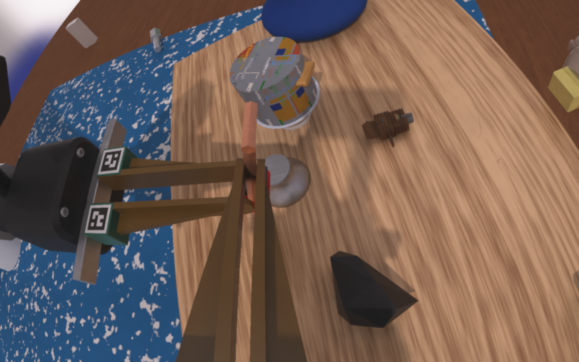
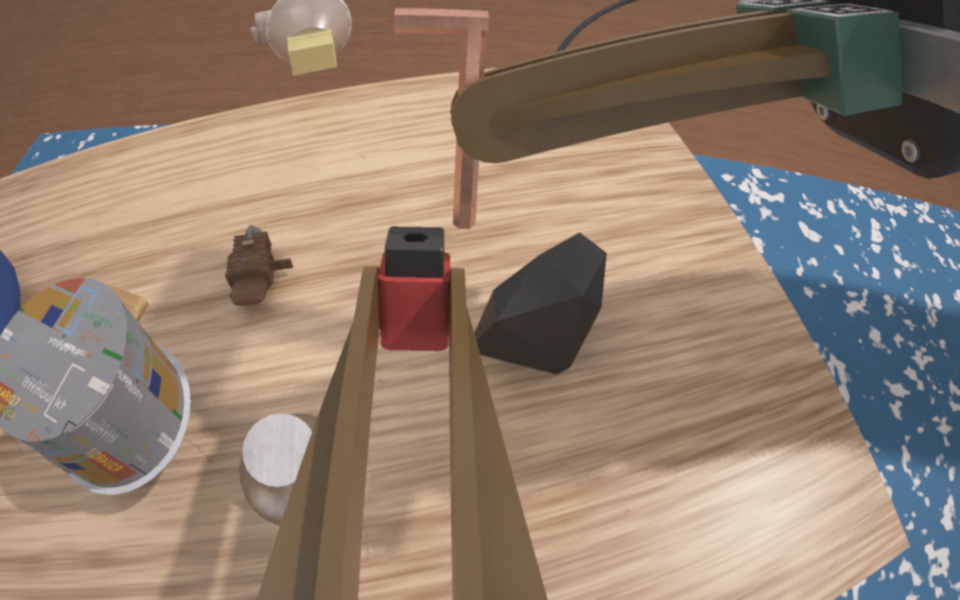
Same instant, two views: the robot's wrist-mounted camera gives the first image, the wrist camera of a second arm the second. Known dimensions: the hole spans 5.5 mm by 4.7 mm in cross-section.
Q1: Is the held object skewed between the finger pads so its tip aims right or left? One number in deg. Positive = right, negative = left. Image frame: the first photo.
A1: 1
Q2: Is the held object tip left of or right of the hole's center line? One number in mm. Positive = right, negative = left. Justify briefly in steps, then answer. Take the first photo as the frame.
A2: Tip at (253, 196), hole at (254, 177)
Gap along the axis ≈ 2.7 mm
Pushed straight in, it lands at (253, 198)
Its miss has a component of 1.5 px left
Scale that way ≈ 2.36 px/mm
Offset = 1.5 / 2.36 = 0.6 mm
Answer: -0.6
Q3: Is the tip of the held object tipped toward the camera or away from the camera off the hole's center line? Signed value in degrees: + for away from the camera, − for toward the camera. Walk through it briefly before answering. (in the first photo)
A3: Tip at (253, 196)
30 mm back along its center line: (250, 160)
If it were straight, that would be at (251, 161)
The difference has a component of 0.5 px away from the camera
At about 2.68 px/mm, that's 0.5 / 2.68 = 0.2 mm
Its rear end leans asin(0.2 / 30) = 0° that way
Answer: 0
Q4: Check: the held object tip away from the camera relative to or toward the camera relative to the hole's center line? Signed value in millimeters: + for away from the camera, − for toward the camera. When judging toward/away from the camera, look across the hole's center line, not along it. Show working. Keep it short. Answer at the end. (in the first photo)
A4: The first photo: tip at (253, 196), hole at (254, 177)
The second photo: tip at (463, 225), hole at (415, 236)
Let g be the gap along the axis, d the offset away from the first photo's camera, and s the offset to the right in the first photo
s ≈ -0.6 mm
In the first photo it looks -7.8 mm out along the axis: 0.43 g + 0.9 d = -7.8
In the second photo it looks 2.3 mm out along the axis: 0.91 g - 0.02 d + 0.41 s = 2.3
Solving: g = 2.6 mm, d = -9.9 mm
Answer: -9.9
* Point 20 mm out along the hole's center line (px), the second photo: (416, 142)
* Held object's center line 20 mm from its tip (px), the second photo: (468, 131)
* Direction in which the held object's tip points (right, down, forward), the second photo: [-0.06, 0.85, 0.53]
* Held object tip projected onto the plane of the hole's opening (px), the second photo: (463, 237)
